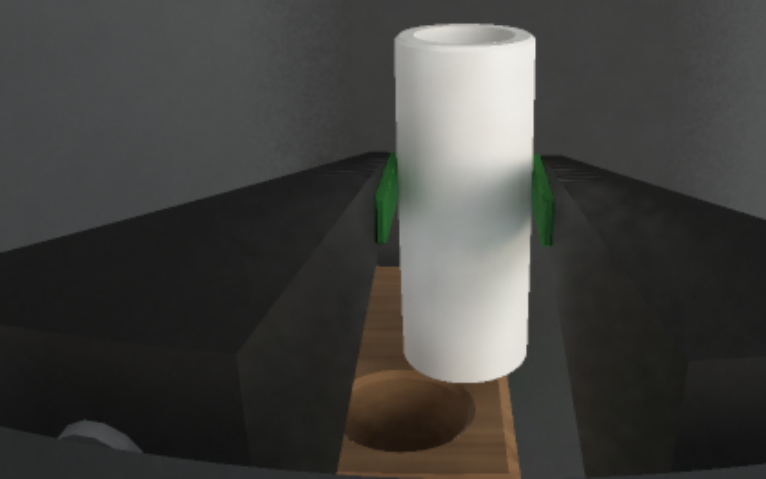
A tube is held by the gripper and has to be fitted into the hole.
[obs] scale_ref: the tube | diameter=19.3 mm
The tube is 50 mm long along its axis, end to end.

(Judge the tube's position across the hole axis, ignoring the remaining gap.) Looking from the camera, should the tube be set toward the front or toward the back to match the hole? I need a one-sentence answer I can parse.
It should be set toward the front.
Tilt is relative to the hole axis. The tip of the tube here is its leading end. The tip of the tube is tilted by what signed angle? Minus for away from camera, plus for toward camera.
-2°
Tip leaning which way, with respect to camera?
Away from the camera.
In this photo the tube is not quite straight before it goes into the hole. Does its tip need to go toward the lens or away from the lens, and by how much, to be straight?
Toward the lens, 2°
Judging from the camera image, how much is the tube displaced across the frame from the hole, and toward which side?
9.8 mm toward the right
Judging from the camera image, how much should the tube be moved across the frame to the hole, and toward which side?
9.8 mm toward the left
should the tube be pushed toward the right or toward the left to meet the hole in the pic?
toward the left
